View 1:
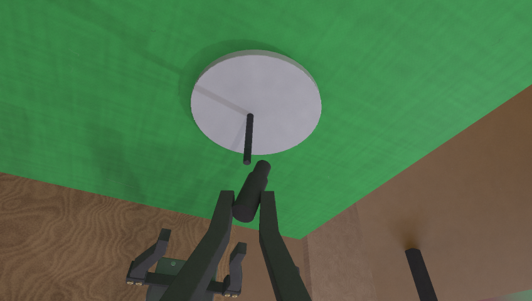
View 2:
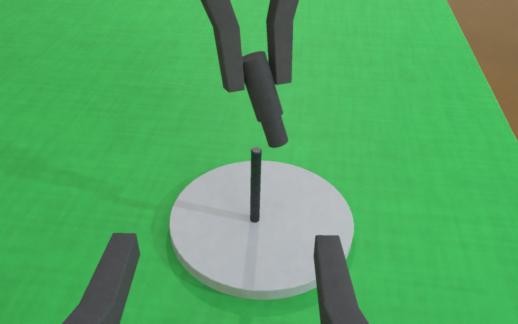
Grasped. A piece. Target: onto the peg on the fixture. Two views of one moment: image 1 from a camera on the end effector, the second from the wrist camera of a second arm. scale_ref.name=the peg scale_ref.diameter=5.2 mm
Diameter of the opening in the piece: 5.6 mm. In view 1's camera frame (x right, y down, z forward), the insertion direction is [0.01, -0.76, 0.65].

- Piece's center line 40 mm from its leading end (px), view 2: (253,64)
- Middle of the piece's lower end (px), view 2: (278,143)

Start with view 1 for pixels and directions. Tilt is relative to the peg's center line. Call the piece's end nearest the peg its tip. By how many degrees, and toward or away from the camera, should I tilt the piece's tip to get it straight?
16 degrees, toward the camera.

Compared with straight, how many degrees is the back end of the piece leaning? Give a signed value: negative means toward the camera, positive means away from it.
-16°
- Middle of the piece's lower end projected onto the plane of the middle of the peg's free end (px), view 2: (278,146)
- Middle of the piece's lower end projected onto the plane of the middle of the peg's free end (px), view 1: (263,163)
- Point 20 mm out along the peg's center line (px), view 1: (244,188)
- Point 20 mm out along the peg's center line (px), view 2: (257,113)
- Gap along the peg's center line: 0.0019 m
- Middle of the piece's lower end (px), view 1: (263,166)
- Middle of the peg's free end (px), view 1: (246,163)
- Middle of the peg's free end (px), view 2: (256,149)

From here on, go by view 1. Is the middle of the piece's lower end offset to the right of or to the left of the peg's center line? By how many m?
Right, 0.0111 m
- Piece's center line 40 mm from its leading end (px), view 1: (244,208)

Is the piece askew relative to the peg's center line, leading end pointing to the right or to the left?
Right

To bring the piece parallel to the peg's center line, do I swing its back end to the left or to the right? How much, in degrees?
Right, 15°
